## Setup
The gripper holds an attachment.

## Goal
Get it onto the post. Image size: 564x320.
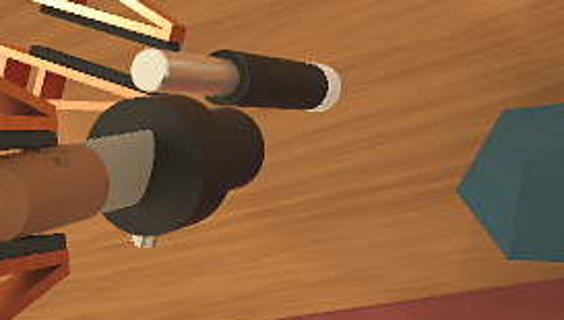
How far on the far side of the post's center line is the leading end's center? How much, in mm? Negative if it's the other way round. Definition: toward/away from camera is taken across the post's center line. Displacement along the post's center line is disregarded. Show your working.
Leading end at (227,148), post at (148,69)
Gap along the axis ≈ 3.2 mm
Pushed straight on, it lands at (234,148)
Its miss has a component of 89.7 px toward the camera
Scale that way ≈ 4.6 px/mm
Offset = 89.7 / 4.6 = 19.5 mm
=> -19.5
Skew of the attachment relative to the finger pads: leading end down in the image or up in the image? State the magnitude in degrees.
up, 5 deg
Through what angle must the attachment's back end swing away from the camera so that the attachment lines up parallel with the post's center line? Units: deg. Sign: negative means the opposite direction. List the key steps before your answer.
Leading end at (227,148)
50 mm back along its center line: (79,181)
If it were straight, that would be at (91,152)
The difference has a component of 11.7 px away from the camera
At about 5.69 px/mm, that's 11.7 / 5.69 = 2.1 mm
Its back end leans asin(2.1 / 50) = 2° that way, so its leading end points toward the camera
=> -2
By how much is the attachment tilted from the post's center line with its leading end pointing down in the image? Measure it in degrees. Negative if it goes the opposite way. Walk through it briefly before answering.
Leading end at (227,148)
50 mm back along its center line: (79,181)
If it were straight, that would be at (91,152)
The difference has a component of 29.7 px down in the image
At about 6.63 px/mm, that's 29.7 / 6.63 = 4.5 mm
Its back end leans asin(4.5 / 50) = 5° that way, so its leading end points up in the image
=> -5
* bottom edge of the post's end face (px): (147,88)
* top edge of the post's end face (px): (148,50)
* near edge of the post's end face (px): (164,70)
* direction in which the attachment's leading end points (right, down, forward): [0.55, -0.10, 0.83]
